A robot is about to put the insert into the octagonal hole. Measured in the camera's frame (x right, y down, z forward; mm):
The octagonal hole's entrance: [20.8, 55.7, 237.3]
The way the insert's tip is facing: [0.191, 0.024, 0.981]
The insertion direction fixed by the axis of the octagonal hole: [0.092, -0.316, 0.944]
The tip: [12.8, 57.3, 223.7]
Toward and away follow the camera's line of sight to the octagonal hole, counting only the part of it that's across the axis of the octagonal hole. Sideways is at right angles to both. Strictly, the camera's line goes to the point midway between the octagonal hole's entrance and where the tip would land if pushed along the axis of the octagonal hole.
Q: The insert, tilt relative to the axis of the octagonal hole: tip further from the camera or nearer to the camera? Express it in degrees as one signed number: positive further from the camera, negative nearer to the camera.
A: 20
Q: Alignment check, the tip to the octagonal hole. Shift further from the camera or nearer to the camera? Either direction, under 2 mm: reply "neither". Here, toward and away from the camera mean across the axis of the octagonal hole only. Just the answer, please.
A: further
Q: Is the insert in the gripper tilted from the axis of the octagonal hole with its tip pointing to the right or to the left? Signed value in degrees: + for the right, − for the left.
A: 6
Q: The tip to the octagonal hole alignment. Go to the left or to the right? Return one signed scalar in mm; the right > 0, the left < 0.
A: 7
